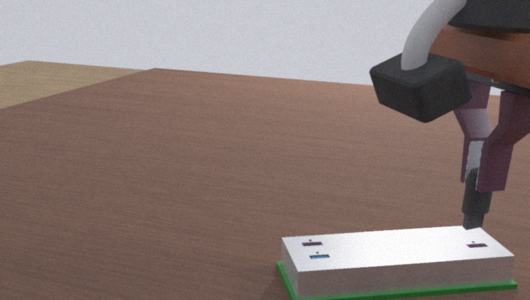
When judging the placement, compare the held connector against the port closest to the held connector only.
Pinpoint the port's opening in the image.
(477, 245)
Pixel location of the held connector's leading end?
(472, 227)
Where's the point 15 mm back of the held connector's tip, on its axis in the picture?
(475, 207)
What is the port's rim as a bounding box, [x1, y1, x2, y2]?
[466, 243, 487, 247]
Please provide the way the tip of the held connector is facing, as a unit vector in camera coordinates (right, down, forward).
[0.00, 0.88, 0.48]
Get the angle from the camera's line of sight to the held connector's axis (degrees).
57
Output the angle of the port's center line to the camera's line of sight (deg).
67
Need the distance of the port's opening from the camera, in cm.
43.8 cm
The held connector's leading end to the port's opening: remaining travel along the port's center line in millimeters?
12.7 mm
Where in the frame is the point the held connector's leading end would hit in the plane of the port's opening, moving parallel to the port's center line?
(470, 245)
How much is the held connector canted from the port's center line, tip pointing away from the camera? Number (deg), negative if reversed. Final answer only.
+12
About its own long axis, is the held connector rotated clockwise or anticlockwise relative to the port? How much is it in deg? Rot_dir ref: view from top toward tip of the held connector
8 degrees anticlockwise
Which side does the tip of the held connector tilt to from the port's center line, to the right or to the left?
Left
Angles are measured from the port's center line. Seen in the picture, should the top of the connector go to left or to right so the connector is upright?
left
